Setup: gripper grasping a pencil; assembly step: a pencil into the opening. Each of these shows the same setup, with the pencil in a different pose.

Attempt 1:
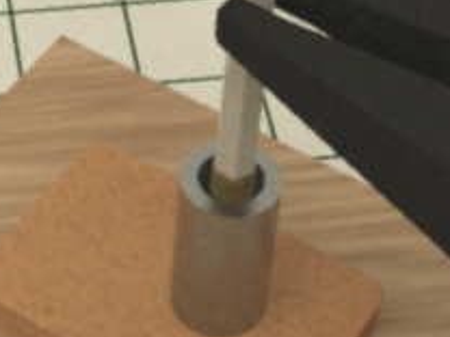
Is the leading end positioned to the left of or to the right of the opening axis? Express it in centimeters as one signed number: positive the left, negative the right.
-0.05
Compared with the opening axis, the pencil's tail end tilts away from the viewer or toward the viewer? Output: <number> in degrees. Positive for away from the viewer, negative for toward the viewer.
0

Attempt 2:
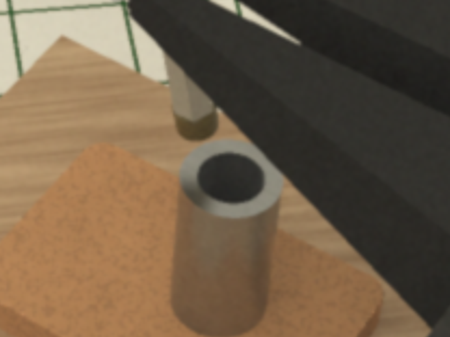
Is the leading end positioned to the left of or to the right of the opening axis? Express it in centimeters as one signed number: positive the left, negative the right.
0.94
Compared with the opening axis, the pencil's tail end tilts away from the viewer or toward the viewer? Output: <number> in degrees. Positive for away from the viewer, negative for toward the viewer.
-12

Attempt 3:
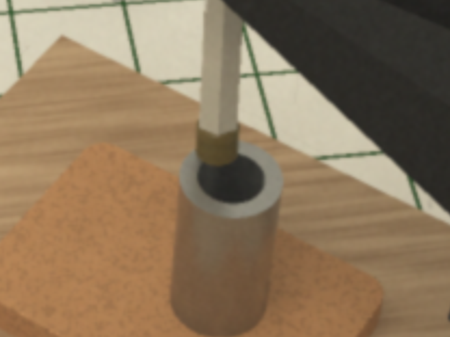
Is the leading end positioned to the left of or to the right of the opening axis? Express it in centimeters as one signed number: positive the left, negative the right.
0.41
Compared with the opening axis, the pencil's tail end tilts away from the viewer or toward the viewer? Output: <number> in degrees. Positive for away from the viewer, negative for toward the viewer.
10

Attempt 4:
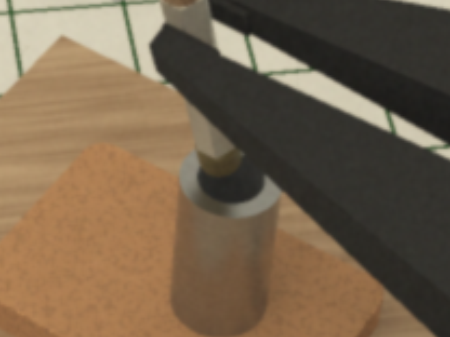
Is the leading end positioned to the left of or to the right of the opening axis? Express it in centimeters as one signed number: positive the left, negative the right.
0.31
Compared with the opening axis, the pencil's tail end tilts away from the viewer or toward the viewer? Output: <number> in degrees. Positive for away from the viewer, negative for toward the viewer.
-15

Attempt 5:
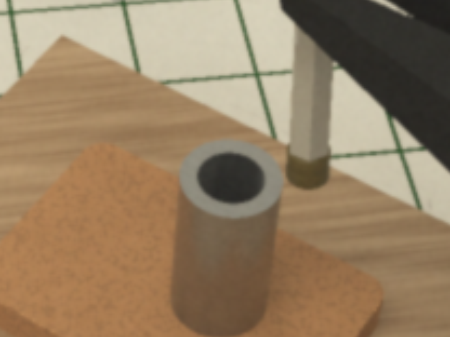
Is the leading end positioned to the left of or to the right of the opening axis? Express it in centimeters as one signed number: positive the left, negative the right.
-1.84
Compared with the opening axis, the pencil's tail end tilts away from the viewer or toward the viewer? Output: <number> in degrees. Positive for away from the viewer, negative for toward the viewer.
6

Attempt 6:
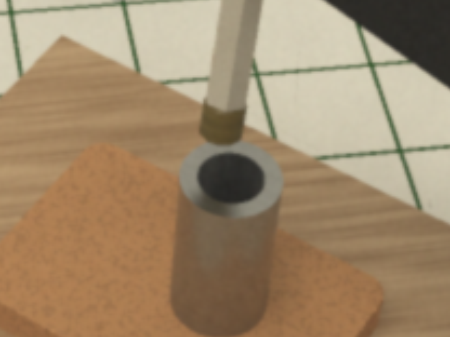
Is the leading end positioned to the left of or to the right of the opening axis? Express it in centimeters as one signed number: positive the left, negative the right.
0.37
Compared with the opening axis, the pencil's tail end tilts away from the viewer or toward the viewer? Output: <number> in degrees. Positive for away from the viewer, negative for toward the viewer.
16

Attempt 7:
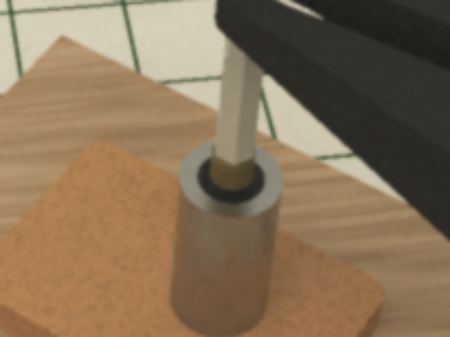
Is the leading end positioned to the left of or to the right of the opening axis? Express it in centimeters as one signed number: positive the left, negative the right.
0.00
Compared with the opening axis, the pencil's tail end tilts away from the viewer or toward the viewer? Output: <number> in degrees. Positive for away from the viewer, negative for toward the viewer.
0

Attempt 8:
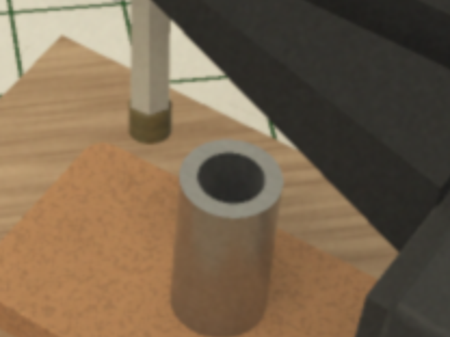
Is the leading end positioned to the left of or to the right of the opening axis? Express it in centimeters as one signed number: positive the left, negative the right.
2.07
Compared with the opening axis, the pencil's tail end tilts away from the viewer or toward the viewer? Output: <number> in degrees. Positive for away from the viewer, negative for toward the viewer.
7
